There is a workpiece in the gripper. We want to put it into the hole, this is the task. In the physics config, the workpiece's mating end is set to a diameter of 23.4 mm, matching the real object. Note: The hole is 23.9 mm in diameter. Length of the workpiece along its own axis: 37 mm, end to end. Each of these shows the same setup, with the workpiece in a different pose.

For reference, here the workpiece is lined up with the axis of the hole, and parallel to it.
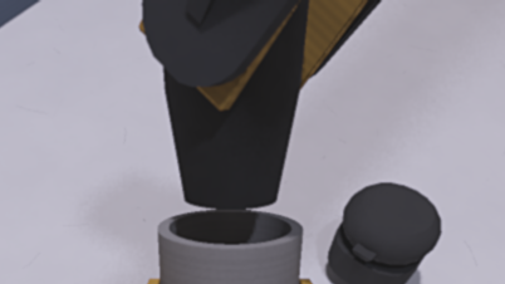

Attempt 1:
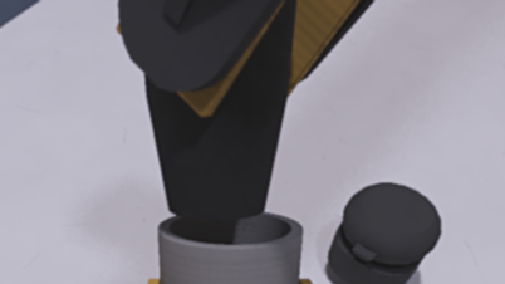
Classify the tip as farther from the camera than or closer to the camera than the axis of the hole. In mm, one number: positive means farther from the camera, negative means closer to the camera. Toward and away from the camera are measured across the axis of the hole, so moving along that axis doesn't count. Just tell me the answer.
-5
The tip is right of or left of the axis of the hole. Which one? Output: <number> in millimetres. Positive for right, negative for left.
-3

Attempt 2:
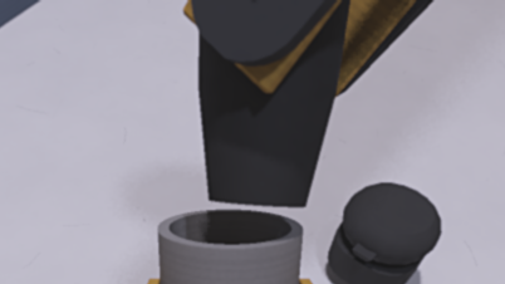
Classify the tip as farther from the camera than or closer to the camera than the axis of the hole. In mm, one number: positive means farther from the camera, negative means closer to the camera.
-5
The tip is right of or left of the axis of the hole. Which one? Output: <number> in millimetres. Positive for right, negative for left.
5

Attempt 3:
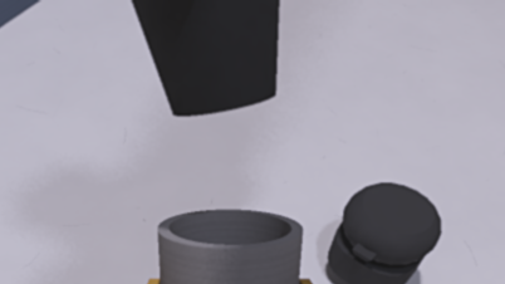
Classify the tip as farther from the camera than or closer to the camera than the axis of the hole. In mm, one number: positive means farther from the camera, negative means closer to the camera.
-4
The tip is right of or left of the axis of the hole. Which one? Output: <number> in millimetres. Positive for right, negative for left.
-1

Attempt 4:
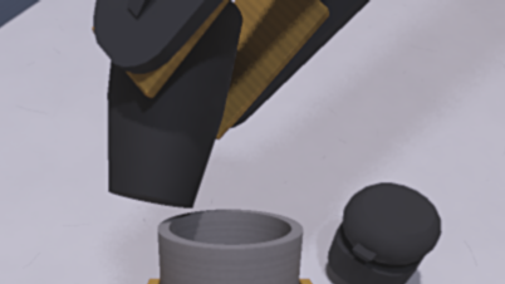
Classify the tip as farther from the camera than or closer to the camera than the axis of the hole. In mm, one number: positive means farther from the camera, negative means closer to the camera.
9
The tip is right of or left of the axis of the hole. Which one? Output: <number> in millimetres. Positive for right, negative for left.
-16
